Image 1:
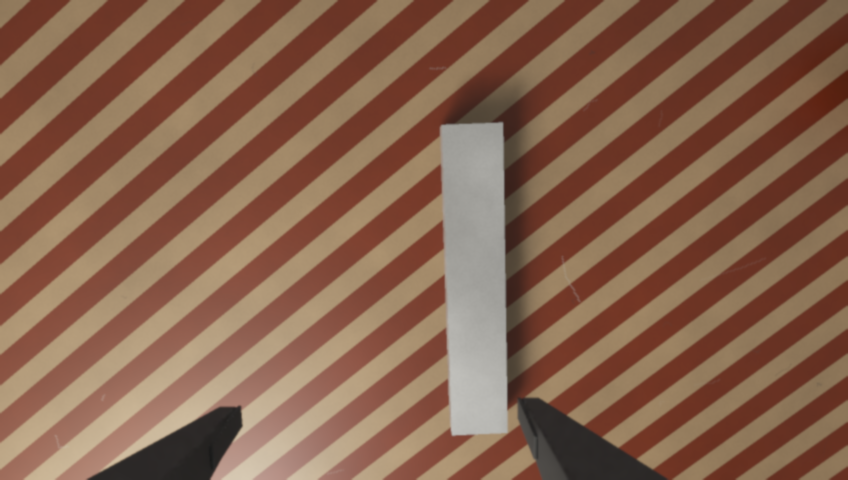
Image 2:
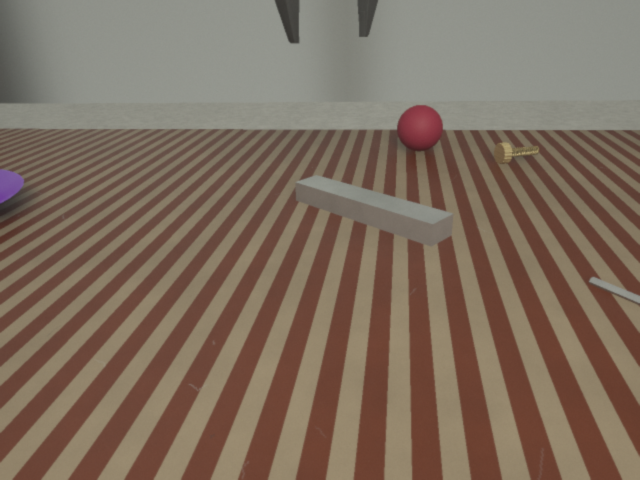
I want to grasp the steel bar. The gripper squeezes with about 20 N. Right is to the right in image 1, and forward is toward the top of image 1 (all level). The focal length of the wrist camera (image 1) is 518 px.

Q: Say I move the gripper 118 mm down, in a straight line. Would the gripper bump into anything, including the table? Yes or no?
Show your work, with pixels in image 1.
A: Path of the gripper's tip: (380, 411) to (397, 290)
Height above the table: 149 mm to 31 mm
Nothing is in the way.
Answer: No

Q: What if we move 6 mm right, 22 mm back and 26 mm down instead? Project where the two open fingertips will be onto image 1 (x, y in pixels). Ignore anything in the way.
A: (294, 444) and (517, 437)

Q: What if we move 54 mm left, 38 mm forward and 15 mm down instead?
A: (41, 249) and (299, 242)

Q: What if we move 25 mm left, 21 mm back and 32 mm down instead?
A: (197, 431) and (413, 424)
